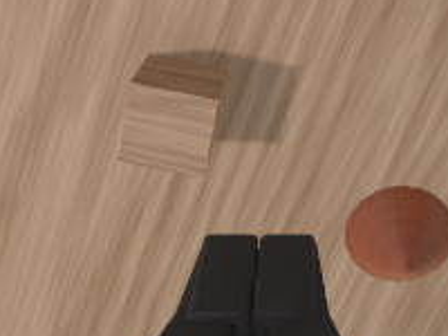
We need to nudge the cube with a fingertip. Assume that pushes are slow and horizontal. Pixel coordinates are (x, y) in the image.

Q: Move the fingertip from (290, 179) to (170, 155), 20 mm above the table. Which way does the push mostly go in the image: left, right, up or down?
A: left

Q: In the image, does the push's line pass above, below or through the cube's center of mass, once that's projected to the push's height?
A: Below it

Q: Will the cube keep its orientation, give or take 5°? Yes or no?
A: No
